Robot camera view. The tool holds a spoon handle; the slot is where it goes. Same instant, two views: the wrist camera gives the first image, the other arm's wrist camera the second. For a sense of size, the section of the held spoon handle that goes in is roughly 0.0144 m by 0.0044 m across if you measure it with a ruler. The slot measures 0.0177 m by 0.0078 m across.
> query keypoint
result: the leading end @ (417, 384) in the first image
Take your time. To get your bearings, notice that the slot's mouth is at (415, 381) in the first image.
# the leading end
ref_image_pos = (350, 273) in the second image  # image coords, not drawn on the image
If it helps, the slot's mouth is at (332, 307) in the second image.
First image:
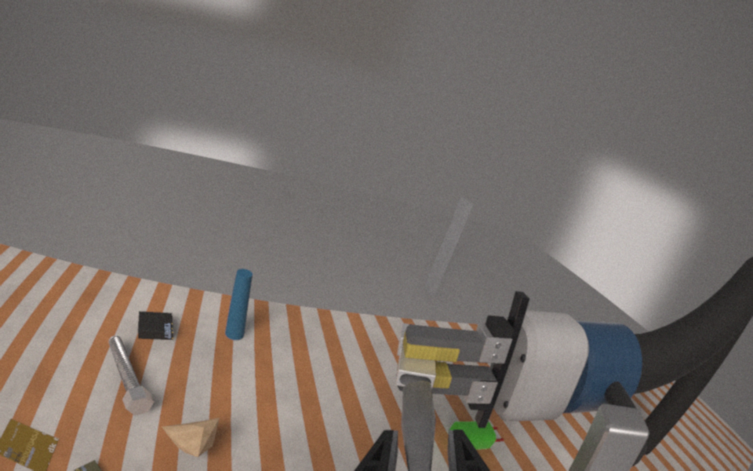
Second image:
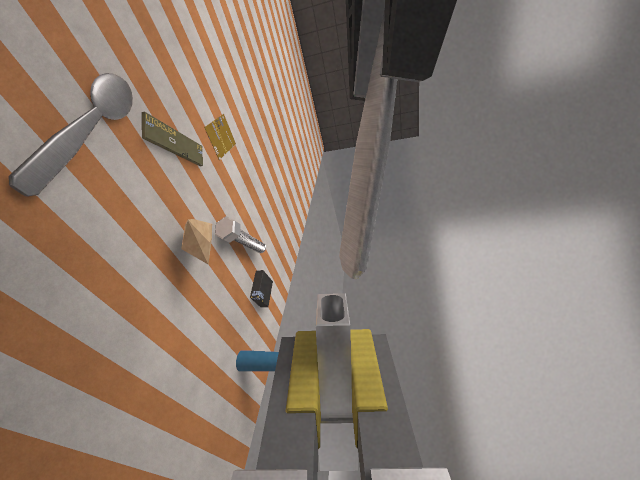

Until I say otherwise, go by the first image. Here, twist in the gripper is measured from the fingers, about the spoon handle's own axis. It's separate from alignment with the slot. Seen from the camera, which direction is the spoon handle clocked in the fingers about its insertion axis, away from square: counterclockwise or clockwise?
counterclockwise

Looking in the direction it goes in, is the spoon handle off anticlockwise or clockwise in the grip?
anticlockwise

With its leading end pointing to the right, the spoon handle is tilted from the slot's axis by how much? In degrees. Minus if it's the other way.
-2

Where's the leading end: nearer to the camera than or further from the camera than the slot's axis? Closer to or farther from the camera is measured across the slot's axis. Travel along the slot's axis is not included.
Nearer

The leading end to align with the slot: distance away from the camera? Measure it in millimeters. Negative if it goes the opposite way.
6

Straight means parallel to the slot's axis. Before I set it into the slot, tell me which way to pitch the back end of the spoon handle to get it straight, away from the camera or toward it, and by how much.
Away from the camera by 10°

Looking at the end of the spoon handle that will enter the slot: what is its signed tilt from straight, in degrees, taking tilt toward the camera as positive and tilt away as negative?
-10°

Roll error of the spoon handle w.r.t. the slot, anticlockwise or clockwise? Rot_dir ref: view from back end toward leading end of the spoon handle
Anticlockwise
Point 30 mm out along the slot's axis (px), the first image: (413, 414)
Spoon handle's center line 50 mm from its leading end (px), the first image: (418, 436)
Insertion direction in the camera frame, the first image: [0.13, -0.19, 0.97]
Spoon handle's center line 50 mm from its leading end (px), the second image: (378, 105)
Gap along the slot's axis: 12 mm
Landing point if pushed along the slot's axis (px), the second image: (350, 306)
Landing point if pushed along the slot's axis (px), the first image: (417, 371)
